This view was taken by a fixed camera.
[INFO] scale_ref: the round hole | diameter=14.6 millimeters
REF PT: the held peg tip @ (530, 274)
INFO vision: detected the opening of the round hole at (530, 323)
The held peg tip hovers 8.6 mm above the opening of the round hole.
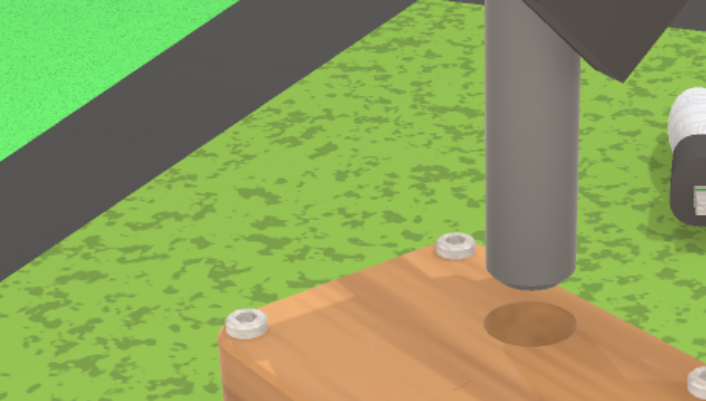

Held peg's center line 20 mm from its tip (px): (531, 155)
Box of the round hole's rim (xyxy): [483, 301, 577, 346]
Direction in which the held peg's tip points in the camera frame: [0.04, 0.89, 0.45]
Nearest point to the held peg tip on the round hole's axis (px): (530, 274)
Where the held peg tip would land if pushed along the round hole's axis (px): (530, 323)
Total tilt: 0°
